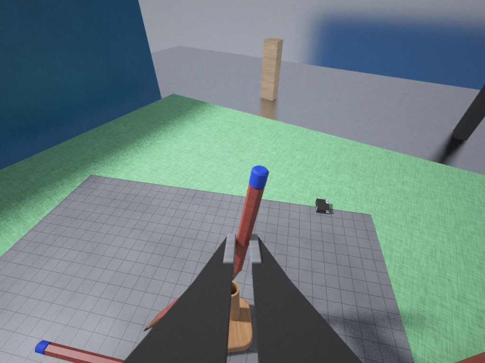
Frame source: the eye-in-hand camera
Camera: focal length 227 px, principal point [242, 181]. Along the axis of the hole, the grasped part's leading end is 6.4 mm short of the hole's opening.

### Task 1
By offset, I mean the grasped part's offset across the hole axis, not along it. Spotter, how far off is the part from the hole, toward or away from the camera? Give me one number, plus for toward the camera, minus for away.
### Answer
-3.5 mm
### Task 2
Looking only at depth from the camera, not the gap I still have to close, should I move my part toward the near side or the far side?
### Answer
Toward the near side.
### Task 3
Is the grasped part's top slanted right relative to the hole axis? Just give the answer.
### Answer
yes
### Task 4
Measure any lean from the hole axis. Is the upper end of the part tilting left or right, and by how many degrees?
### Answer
Right, 10 degrees
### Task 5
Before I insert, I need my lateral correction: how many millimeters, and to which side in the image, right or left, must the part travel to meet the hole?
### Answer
1.5 mm, left
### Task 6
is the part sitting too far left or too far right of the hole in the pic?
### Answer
too far right
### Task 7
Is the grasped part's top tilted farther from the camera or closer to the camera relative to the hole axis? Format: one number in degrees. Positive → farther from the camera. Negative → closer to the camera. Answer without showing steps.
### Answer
4
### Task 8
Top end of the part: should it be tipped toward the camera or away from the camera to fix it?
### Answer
toward
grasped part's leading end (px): [233, 279]
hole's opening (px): [231, 288]
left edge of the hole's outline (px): [225, 289]
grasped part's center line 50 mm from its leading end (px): [244, 232]
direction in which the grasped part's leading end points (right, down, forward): [-0.16, 0.80, 0.58]
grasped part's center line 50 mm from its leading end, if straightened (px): [230, 238]
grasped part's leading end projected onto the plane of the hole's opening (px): [233, 283]
